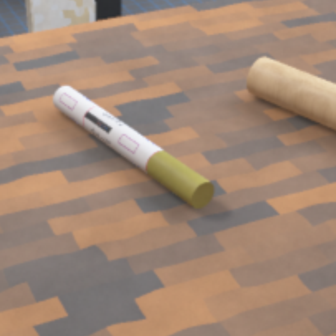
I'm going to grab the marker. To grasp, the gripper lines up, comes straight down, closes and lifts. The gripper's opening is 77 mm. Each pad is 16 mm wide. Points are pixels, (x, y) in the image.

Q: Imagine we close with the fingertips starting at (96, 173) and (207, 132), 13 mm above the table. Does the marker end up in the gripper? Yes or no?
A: No
